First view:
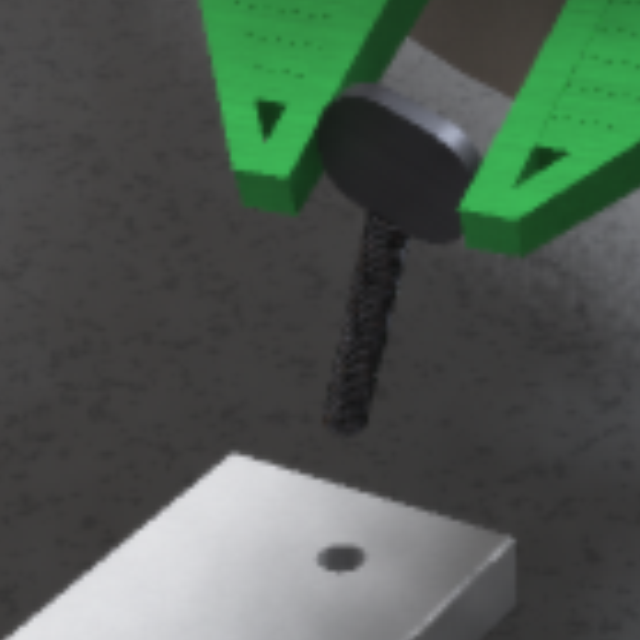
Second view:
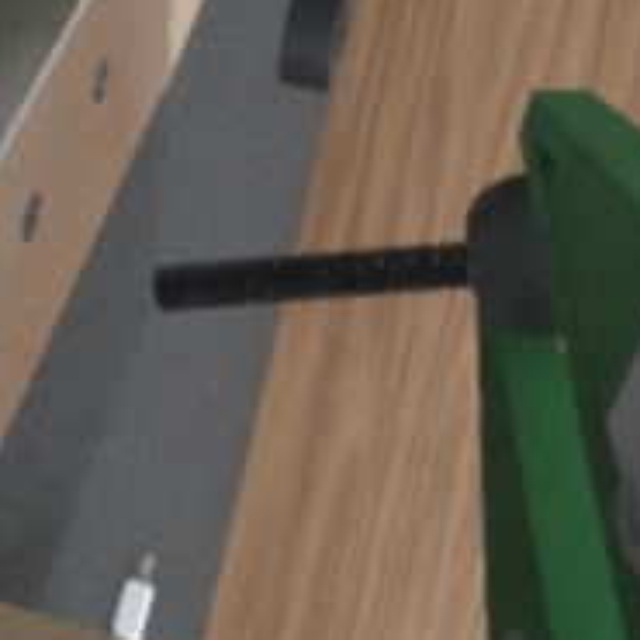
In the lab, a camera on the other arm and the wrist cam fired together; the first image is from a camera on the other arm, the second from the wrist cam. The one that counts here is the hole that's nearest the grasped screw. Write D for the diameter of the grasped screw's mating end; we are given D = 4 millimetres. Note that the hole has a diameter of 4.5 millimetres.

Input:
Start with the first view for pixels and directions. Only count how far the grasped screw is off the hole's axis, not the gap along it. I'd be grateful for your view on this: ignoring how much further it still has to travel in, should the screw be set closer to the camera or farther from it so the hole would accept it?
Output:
closer
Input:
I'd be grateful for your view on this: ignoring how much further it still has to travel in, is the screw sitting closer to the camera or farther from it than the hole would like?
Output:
farther
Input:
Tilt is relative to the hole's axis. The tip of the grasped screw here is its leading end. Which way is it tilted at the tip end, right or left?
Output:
left
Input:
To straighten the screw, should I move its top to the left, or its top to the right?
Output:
Top to the left
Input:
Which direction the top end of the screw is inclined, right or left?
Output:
It is inclined to the right.
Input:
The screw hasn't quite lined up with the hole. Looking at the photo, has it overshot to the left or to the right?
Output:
It has overshot to the right.
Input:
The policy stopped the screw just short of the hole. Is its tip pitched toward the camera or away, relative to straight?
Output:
Its tip is pitched away from the camera.
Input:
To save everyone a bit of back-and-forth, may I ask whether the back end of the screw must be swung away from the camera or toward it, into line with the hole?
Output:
Away
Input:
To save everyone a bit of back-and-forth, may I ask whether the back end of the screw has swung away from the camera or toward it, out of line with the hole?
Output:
Toward
